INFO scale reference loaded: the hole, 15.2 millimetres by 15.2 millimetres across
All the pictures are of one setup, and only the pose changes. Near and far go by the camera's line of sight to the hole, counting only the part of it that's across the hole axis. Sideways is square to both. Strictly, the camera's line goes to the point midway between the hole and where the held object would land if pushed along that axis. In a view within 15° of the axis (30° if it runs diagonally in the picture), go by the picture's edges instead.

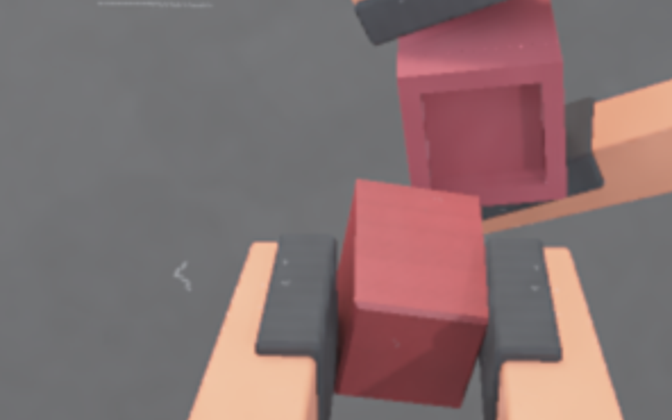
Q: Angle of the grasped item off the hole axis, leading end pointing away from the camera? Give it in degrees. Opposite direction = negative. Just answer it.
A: -4

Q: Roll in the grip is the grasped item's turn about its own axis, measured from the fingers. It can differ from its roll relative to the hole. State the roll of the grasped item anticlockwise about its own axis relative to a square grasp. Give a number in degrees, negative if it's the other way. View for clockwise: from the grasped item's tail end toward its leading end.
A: -10
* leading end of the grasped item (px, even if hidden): [406, 231]

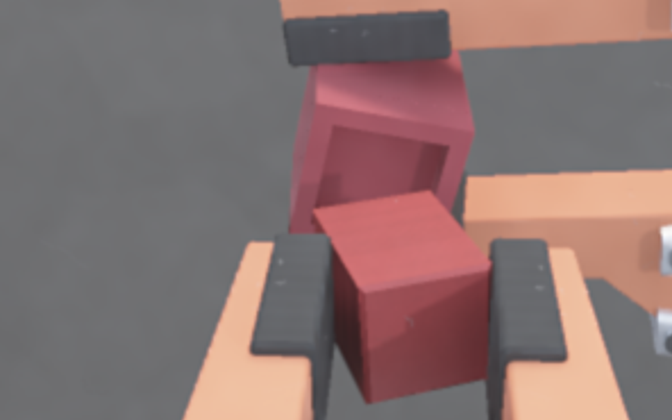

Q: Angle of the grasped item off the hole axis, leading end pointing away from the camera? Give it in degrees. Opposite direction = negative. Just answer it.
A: 9

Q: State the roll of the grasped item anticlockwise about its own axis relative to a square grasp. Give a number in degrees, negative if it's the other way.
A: 3
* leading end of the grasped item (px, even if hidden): [373, 252]

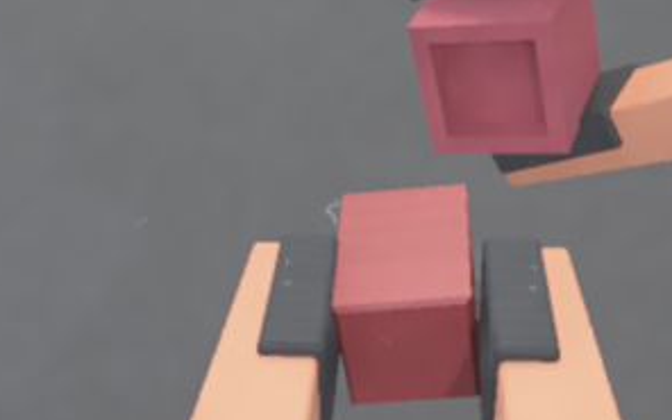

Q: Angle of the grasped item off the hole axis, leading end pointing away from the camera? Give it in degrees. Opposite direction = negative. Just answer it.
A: 8

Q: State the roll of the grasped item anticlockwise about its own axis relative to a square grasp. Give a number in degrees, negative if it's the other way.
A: 7
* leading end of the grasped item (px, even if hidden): [411, 236]

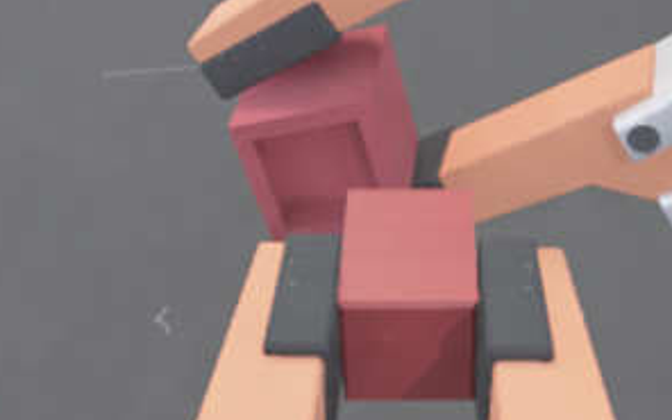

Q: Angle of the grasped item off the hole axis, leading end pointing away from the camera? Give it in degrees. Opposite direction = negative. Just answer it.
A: -1

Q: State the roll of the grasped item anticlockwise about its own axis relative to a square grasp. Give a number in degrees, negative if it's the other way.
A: 2
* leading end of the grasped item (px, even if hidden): [410, 236]

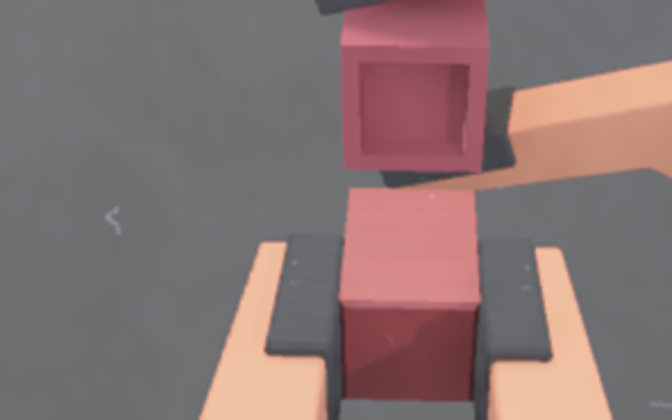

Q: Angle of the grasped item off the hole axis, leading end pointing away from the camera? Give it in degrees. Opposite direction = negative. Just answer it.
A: 0

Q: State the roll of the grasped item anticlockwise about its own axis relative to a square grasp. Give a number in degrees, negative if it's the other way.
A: 0
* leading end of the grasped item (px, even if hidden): [410, 236]

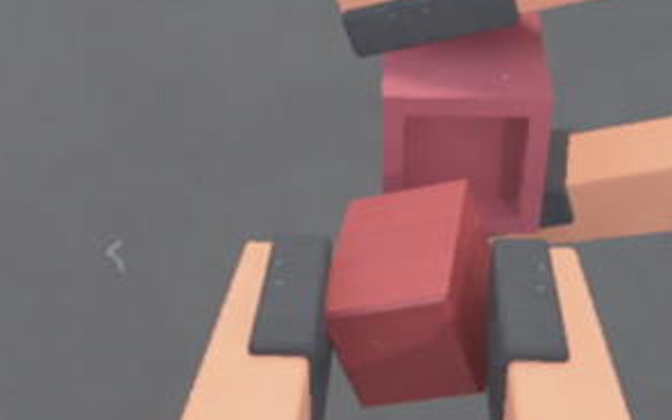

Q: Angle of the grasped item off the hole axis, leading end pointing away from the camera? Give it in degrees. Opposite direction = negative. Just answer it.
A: 0

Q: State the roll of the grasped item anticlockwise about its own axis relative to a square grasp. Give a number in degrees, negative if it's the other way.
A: 19
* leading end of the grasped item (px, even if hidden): [426, 235]

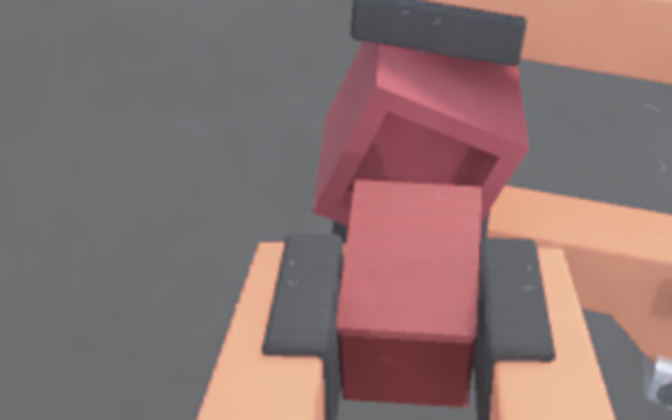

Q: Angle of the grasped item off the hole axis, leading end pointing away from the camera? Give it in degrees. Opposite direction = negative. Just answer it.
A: -15

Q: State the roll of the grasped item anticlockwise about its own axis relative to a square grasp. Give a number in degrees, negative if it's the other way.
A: 0
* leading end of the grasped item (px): [417, 220]

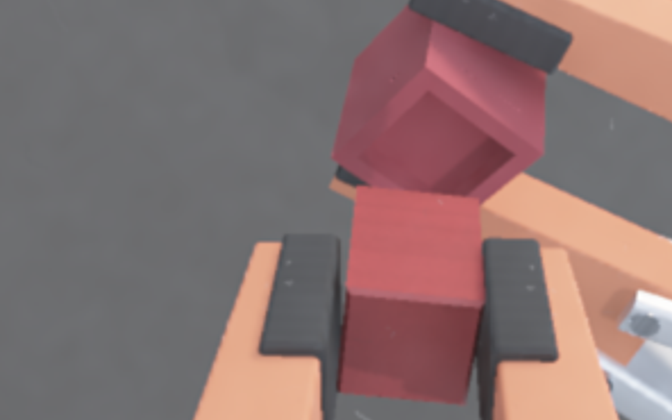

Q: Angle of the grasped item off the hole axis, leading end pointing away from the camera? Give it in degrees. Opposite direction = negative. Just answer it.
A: 10

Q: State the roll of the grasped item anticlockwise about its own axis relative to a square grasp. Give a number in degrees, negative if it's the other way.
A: -6
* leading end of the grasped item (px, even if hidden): [411, 240]
